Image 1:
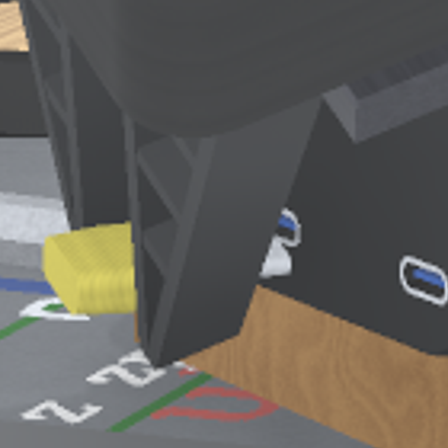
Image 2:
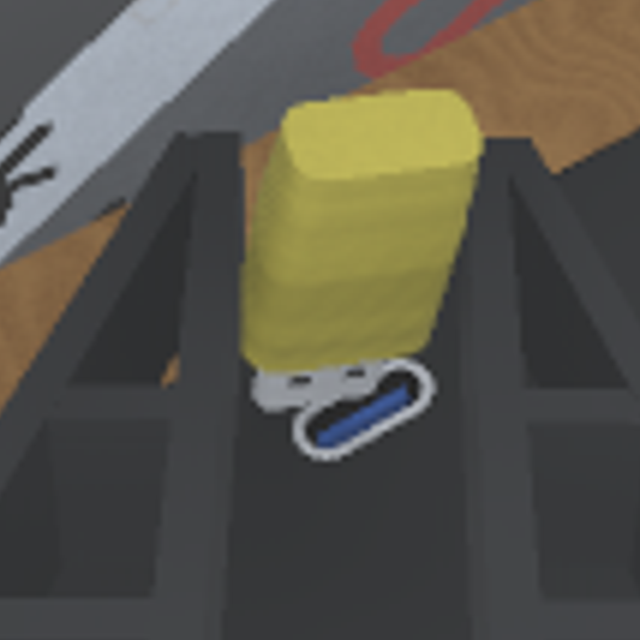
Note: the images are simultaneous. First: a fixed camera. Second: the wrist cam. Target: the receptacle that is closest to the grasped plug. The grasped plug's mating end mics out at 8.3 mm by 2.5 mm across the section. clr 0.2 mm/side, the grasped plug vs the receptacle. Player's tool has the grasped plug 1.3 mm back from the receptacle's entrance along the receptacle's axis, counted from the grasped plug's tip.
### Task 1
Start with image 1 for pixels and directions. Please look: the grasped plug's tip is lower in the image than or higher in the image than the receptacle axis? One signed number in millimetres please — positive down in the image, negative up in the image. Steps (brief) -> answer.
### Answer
Tip at [278, 249], receptacle at [277, 223]
Gap along the axis ≈ 1.3 mm
Pushed straight in, it lands at [288, 247]
Its miss has a component of 25.4 px down in the image
Scale that way ≈ 8.72 px/mm
Offset = 25.4 / 8.72 = 2.9 mm
Answer: 2.9

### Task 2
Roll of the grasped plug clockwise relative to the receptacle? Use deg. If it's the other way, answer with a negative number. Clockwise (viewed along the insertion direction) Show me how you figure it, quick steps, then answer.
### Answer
Across its tip, its midline runs from [277, 258] to [279, 240]
Matched to the receptacle, that would run from [278, 260] to [278, 239]
So it's rolled about 18° clockwise
Answer: 18

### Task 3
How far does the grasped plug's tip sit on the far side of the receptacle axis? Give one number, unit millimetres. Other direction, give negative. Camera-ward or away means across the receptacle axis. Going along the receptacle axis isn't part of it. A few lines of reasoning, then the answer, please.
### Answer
Image 1: tip at [278, 249], receptacle at [277, 223]
Image 2: tip at [315, 388], receptacle at [363, 409]
Let g be the gap along the axis, d the offset away from image 1's camera, and s the offset downward in image 1
s ≈ 2.9 mm
In image 1 it looks 0.4 mm out along the axis: 0.87 g + 0.49 d = 0.4
In image 2 it looks -3.2 mm across the axis (right is positive): 0.58 d - 0.81 s = -3.2
Solving: g = 1.3 mm, d = -1.5 mm
Answer: -1.5

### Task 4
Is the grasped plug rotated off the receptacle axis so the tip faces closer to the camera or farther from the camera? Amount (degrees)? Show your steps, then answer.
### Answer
If it were straight, the grasped plug would be seen about 61° from end-on
It's seen about 67° from end-on
Its back end leans 67 - 61 = 6° farther from the camera, so its tip points closer to the camera
Answer: Closer, 6°

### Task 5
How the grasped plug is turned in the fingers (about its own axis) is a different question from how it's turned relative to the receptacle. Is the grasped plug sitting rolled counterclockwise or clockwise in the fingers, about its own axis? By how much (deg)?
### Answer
Counterclockwise, 16°

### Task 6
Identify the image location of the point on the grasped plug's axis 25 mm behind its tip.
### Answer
[73, 274]

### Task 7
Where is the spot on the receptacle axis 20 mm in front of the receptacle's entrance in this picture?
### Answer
[124, 253]

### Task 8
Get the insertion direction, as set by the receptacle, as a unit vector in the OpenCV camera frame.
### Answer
[0.82, -0.15, 0.56]

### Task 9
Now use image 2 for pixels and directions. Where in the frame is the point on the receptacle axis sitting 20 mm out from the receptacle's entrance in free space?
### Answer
[377, 237]

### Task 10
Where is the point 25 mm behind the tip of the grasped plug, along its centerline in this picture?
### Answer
[378, 150]

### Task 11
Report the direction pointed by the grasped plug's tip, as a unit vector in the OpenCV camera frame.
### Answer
[-0.18, 0.61, 0.77]

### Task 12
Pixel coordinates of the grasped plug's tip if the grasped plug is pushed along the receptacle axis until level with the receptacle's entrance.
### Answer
[314, 398]
